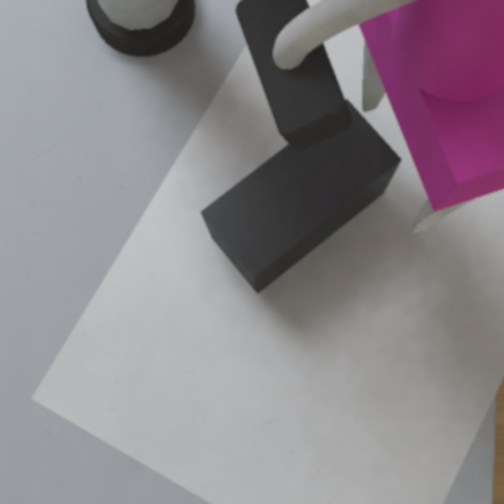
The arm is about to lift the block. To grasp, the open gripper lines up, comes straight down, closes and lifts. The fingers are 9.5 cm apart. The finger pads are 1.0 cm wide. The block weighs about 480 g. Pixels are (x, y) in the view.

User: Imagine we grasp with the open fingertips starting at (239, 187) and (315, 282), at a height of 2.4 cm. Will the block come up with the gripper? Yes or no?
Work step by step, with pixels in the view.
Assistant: Way in: clear.
The fingers overlap it by 4.4 cm from their tips.
Width at the pads: 5.9 cm
Once gripped, the pads press on it head-on.
Weight: about 480 g
Center of mass: (299, 201), 2.7 cm horizontally from the middle of where it's gripped
The pads can hold that.
Answer: Yes
